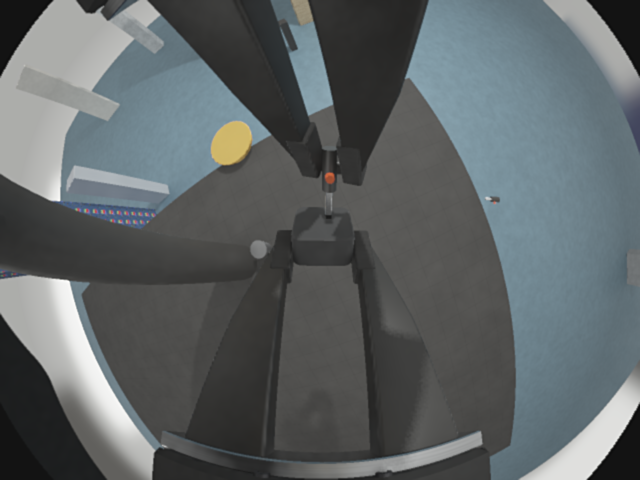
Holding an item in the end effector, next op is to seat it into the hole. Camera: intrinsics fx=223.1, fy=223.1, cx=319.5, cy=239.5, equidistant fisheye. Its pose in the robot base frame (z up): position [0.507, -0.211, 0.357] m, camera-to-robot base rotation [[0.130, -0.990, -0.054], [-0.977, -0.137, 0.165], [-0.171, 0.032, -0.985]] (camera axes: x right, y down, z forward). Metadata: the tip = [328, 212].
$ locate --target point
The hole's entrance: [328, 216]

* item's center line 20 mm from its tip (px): [329, 176]
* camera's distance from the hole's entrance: 11.9 cm
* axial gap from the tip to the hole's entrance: 2 mm
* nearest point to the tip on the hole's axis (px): [328, 212]
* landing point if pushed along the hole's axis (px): [328, 216]
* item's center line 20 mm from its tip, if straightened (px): [329, 176]
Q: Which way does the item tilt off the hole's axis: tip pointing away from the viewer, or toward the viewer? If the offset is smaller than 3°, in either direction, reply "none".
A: none
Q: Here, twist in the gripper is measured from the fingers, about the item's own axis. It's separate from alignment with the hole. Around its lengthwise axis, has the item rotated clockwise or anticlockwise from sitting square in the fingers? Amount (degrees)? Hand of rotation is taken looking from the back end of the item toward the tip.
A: Unclear from this view: somewhere between 2° anticlockwise and 55° anticlockwise. A closer look or another angle would help.
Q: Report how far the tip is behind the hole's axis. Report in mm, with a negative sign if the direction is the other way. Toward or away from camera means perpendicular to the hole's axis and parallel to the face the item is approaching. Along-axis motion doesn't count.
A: 0
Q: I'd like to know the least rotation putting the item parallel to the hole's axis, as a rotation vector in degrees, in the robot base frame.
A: [0, 1, 0]
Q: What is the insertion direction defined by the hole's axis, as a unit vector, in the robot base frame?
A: [-0.84, -0.01, -0.54]
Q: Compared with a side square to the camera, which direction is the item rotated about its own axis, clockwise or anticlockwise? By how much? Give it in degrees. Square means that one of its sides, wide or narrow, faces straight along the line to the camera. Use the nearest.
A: Hard to tell from this view: probably between 21° clockwise and 32° anticlockwise. A closer look or another angle would help.
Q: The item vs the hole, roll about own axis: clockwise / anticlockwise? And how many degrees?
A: Unclear from this view: probably between 42° clockwise and 12° anticlockwise. I'd look again from closer, or from another side.
